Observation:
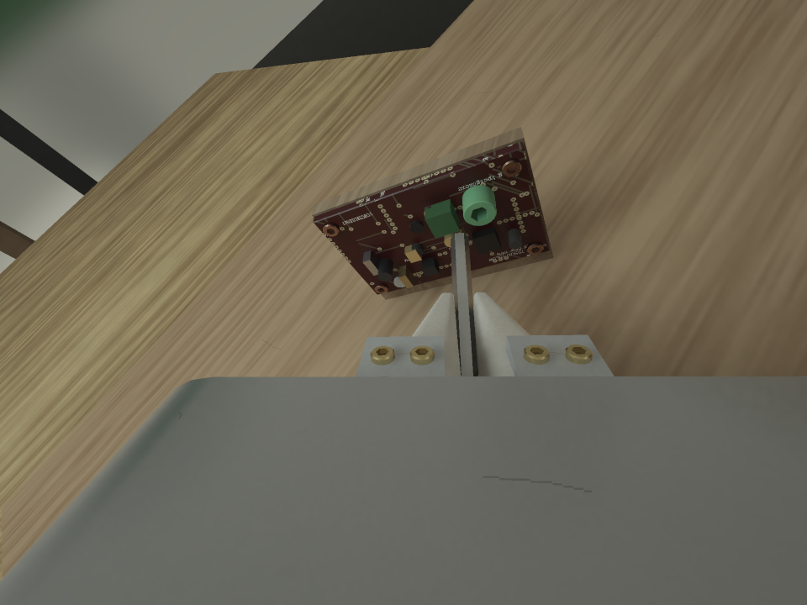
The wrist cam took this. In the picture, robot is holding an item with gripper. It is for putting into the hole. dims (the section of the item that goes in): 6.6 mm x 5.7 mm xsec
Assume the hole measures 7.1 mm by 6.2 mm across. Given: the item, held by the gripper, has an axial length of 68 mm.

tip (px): (459, 237)
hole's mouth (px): (480, 214)
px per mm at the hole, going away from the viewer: 2.1
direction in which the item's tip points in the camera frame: [0.03, -0.82, 0.57]
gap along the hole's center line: 0.0057 m
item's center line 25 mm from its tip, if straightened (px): (462, 291)
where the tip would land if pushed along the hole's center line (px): (458, 226)
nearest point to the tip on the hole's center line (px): (481, 225)

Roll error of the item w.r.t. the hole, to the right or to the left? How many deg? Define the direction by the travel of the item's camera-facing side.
17° right

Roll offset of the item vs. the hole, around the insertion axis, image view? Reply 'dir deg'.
cw 17

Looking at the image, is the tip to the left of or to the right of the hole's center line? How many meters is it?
0.0081 m left

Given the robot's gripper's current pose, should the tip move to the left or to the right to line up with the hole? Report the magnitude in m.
0.0081 m right

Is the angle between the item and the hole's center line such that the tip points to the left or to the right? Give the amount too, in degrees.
0°

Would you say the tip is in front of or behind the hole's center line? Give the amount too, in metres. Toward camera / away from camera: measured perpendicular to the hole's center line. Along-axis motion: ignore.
0.0049 m behind

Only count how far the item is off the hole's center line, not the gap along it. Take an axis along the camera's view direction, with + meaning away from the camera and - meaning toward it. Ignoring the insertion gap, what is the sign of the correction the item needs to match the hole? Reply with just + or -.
-
